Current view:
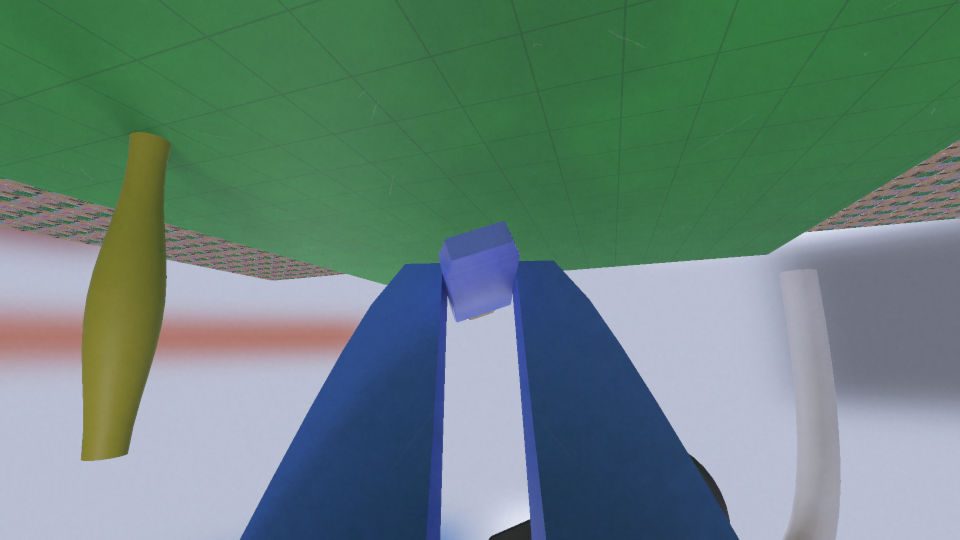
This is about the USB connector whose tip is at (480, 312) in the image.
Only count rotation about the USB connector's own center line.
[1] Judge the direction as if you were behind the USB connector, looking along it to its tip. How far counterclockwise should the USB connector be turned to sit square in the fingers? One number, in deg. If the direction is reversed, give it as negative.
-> -18
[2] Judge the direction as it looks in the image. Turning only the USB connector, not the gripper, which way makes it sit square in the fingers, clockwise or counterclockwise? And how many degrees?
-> clockwise, 18°
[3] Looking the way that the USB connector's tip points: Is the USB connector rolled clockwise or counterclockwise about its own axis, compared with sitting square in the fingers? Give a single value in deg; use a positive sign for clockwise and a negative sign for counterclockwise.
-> -18
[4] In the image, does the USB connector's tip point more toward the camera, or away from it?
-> away
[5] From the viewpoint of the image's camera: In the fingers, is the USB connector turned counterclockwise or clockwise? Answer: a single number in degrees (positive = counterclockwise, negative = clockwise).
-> 18
